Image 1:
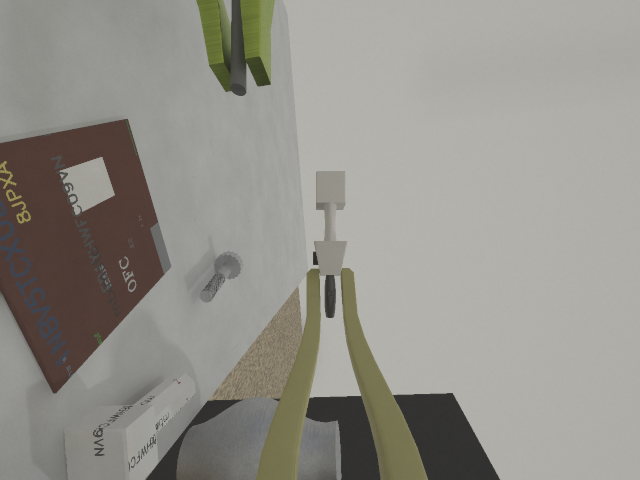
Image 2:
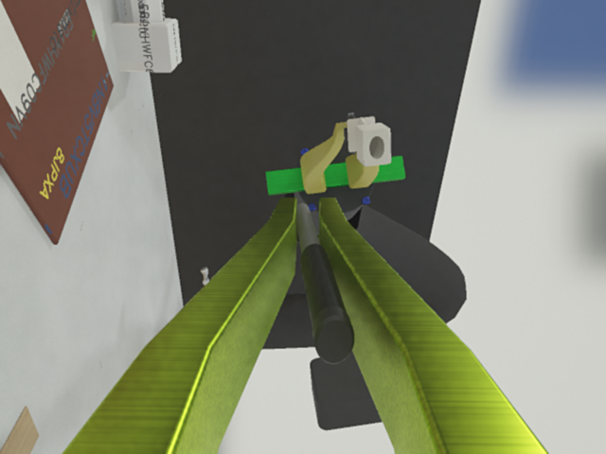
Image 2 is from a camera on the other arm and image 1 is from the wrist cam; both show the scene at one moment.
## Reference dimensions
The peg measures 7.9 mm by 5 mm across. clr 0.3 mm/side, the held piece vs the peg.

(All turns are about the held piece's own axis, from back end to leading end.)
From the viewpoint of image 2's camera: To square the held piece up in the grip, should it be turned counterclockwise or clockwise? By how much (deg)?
0°
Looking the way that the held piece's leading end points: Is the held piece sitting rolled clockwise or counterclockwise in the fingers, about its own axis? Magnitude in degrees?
0°
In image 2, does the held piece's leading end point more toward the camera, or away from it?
toward
